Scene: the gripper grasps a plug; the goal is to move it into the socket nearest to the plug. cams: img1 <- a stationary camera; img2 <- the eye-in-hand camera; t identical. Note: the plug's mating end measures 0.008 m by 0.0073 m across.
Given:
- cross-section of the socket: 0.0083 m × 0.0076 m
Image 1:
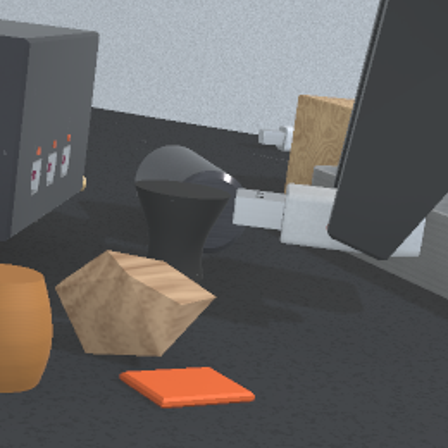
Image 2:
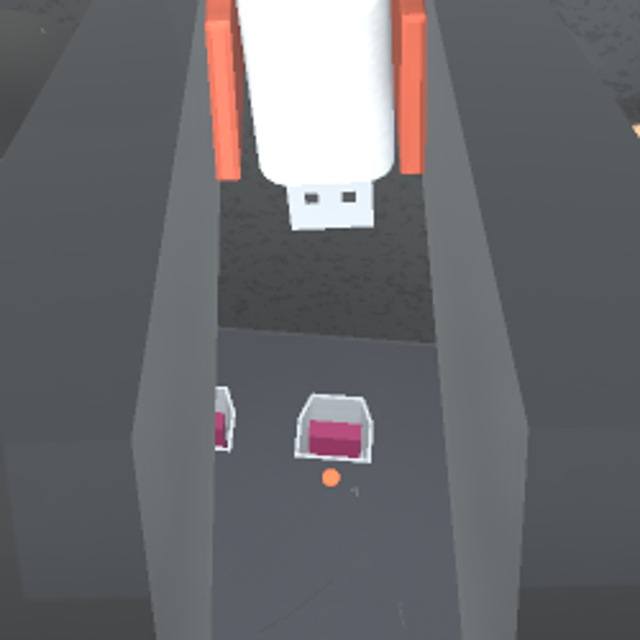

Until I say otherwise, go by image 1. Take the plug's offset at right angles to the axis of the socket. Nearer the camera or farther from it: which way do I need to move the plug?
Nearer the camera.
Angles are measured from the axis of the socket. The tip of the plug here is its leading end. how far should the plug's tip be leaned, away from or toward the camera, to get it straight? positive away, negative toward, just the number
+2.8°
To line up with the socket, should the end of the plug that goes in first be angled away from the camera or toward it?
away
